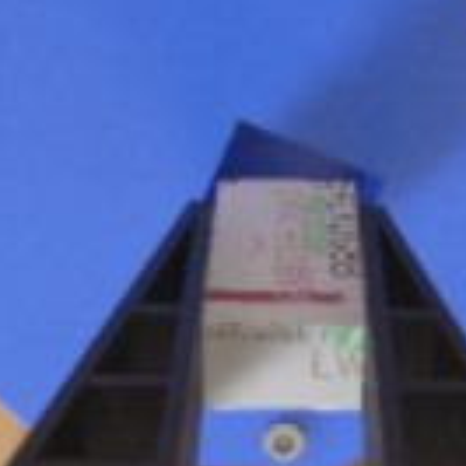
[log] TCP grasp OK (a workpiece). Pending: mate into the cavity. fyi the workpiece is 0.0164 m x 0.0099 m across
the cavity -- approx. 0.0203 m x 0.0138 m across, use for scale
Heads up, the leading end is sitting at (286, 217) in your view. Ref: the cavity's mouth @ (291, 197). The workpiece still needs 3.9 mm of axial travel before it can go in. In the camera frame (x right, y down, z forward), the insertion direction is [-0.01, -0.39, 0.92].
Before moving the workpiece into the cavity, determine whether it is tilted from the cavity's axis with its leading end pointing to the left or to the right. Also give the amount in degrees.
0 degrees
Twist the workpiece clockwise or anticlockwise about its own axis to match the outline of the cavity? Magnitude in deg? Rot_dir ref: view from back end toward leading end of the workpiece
23 degrees clockwise
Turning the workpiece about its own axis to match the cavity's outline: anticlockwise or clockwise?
clockwise
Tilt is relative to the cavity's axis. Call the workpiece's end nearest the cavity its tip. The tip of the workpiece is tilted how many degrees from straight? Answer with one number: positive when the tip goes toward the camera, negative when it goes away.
+3°
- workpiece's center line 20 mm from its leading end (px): (284, 289)
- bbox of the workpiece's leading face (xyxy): [219, 179, 353, 255]
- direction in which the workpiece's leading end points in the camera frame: [-0.01, -0.44, 0.90]
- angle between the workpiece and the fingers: 0 degrees
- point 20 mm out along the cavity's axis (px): (289, 258)
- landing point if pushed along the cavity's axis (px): (286, 206)
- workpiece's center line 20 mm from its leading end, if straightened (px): (284, 282)
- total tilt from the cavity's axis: 3 degrees
